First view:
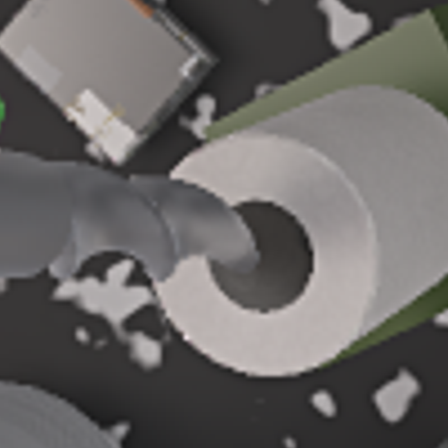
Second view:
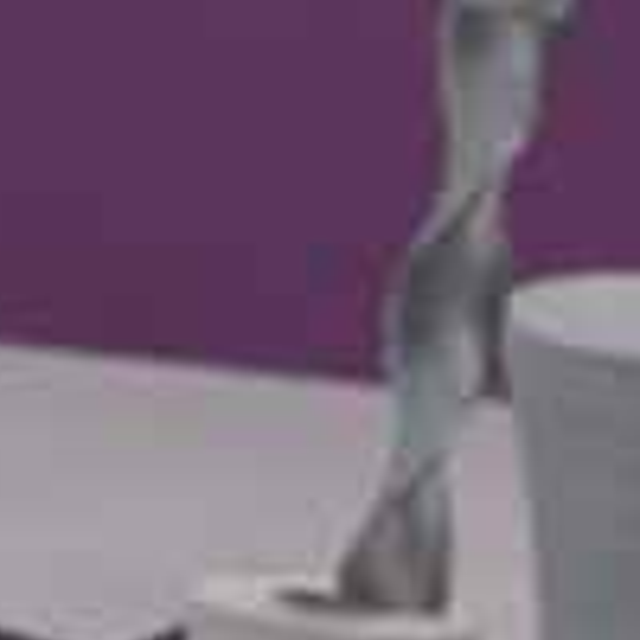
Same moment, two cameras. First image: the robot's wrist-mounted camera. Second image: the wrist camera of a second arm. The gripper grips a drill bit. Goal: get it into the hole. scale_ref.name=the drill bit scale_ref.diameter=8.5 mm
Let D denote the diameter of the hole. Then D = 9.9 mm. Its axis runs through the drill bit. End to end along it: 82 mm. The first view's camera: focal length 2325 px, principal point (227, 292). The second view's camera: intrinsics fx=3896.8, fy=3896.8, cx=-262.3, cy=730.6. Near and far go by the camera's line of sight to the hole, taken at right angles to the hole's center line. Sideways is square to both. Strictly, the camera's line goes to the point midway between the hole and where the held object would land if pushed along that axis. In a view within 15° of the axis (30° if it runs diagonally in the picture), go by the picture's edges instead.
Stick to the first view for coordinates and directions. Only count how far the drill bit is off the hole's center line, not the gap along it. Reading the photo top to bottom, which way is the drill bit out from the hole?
Toward the top
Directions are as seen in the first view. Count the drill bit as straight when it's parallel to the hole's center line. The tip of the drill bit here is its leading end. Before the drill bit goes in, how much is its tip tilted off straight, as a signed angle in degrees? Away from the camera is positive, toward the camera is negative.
+10°
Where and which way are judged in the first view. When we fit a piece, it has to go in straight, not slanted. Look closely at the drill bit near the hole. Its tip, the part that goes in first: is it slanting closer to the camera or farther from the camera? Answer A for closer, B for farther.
B
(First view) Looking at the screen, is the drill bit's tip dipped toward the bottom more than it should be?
Yes
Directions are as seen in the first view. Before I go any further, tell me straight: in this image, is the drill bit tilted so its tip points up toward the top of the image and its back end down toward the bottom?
No
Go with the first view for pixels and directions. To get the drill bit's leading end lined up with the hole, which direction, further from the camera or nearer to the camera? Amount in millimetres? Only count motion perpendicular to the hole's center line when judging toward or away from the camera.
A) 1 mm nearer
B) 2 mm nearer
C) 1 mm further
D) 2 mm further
B
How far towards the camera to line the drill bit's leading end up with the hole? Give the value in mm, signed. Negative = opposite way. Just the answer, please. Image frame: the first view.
+2
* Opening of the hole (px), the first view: (259, 256)
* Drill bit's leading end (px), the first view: (219, 235)
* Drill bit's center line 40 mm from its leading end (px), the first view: (47, 219)
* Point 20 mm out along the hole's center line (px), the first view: (168, 306)
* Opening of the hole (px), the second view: (337, 603)
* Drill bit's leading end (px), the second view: (390, 601)
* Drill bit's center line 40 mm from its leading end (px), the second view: (493, 81)
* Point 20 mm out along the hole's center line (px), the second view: (374, 336)
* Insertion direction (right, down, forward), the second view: [-0.10, 0.97, 0.23]
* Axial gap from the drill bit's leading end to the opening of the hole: 1 mm
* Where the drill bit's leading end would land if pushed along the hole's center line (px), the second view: (388, 610)
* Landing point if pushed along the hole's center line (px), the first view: (222, 234)
